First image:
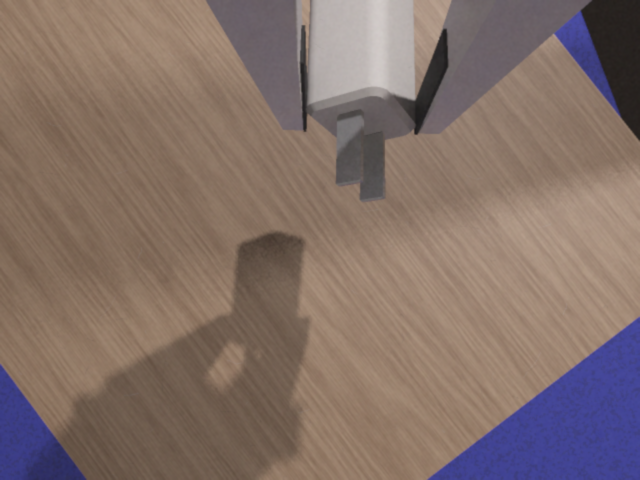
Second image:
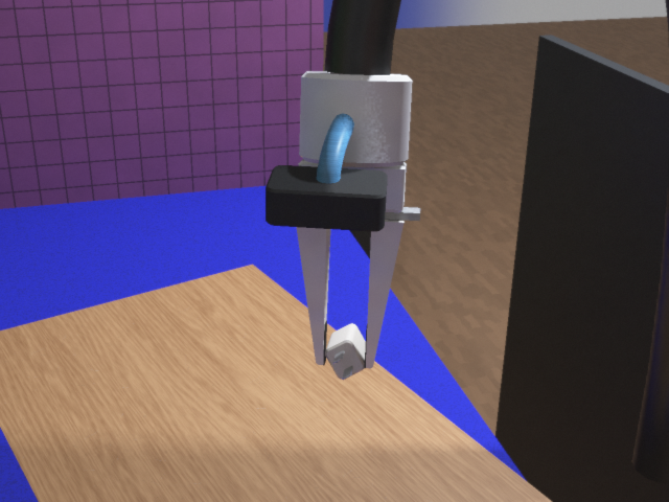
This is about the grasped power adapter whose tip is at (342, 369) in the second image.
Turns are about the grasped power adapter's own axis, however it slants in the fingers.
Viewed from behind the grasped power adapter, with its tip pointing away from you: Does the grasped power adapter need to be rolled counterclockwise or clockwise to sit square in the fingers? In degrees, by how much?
Counterclockwise, 31°
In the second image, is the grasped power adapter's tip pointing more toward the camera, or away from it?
Toward
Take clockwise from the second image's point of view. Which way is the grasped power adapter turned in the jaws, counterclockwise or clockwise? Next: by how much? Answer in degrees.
Counterclockwise, 31°
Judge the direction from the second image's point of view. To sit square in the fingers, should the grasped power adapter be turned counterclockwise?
No
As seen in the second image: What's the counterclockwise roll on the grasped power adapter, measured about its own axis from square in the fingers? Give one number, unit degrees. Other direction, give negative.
+31
